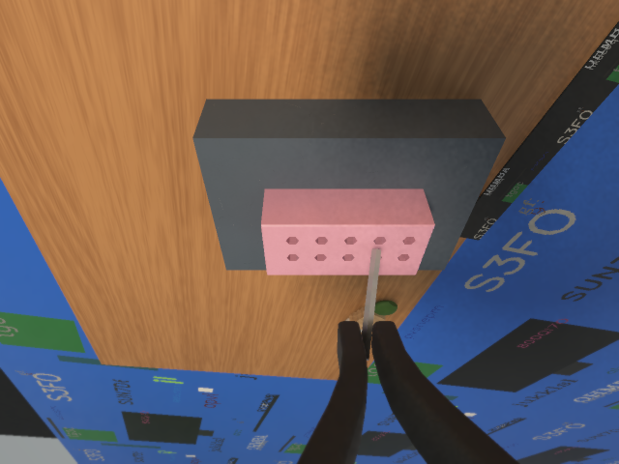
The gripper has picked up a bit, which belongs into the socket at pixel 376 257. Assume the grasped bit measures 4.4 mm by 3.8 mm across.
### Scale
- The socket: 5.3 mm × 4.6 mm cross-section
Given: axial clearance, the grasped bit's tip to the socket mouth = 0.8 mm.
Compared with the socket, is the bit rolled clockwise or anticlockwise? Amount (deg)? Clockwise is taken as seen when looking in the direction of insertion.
Hard to tell from this view: probably between 30 degrees clockwise and 8 degrees anticlockwise. I'd look again from closer, or from another side.
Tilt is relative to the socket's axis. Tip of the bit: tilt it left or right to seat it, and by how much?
Left by 15°
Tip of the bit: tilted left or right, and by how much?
Right by 15°
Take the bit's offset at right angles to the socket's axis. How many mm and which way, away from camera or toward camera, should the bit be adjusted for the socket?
6.3 mm away from the camera.
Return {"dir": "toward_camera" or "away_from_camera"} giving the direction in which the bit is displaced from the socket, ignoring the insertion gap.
{"dir": "toward_camera"}
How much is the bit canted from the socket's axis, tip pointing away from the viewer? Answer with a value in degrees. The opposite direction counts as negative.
-19
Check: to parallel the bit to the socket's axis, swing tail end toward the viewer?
Yes
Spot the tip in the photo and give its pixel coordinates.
[376, 249]
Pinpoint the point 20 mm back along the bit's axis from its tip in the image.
[370, 297]
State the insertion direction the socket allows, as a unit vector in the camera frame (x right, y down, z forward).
[0.00, -0.74, 0.68]
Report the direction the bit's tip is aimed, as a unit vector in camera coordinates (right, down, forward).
[0.18, -0.92, 0.34]
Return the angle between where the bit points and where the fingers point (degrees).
51
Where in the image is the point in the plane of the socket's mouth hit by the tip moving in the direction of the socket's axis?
[376, 248]
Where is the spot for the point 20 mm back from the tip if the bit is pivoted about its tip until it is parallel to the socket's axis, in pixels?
[383, 291]
